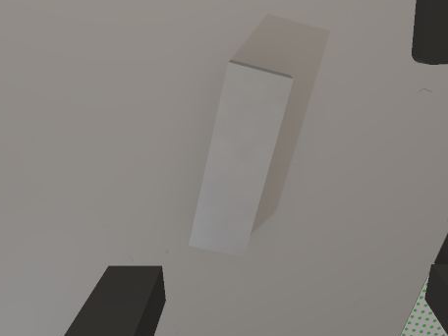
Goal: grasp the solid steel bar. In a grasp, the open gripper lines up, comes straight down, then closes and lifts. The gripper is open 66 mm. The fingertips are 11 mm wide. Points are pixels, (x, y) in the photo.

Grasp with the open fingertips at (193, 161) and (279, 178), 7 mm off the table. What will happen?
It's held firmly, and lifts cleanly.
